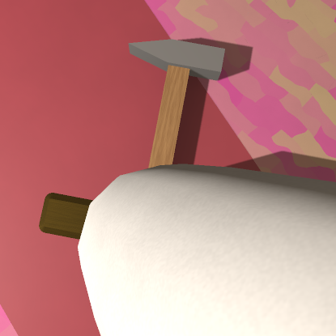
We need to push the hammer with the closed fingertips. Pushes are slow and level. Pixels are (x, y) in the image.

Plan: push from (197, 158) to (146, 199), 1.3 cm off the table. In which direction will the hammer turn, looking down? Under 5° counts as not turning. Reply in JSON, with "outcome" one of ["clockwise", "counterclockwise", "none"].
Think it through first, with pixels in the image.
In the image, it goes mostly left.
The center of mass is at (182, 65).
The push's line passes below the center of mass.
Pushing left, below the center of mass, turns it clockwise.
Answer: {"outcome": "clockwise"}
